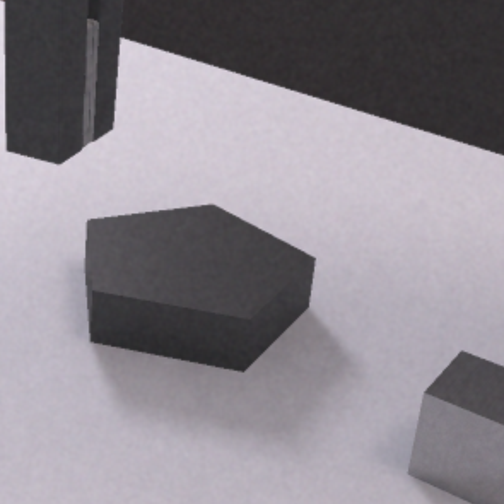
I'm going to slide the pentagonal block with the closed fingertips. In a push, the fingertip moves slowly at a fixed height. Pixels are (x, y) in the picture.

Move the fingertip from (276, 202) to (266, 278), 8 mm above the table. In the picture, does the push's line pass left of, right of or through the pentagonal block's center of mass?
Right of it

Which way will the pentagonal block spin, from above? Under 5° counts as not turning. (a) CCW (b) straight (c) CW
c
